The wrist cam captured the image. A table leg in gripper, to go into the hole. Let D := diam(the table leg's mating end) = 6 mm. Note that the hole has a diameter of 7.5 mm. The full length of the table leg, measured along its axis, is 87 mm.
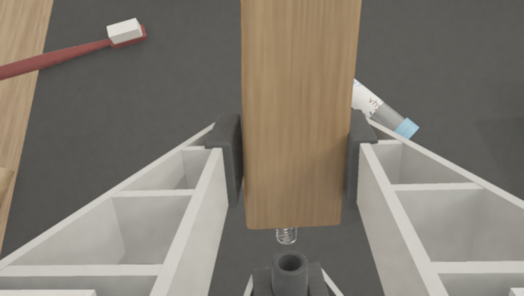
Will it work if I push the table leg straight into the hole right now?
Not yet. Tilt the table leg's tail end 2° to the left, pivoting on its leading end. Move the table leg 0.0009 m to the right and 0.0019 m away from the viewer. Then guide it straight in.

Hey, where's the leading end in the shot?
(286, 238)

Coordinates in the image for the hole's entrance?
(289, 261)

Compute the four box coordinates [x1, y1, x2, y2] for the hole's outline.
[277, 253, 301, 270]

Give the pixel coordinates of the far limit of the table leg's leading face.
(286, 232)

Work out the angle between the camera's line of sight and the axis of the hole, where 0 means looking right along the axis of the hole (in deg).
49

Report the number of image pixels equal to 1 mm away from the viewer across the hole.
2.2

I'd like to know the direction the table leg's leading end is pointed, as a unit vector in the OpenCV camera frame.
[0.00, 0.91, 0.42]

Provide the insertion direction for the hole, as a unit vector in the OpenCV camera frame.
[0.04, 0.91, 0.42]

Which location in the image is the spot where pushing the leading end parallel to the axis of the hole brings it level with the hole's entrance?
(286, 265)

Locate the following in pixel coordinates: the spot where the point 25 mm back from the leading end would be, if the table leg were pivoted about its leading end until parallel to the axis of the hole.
(285, 162)

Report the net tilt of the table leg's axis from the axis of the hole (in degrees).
2

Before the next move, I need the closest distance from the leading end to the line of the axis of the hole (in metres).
0.0021
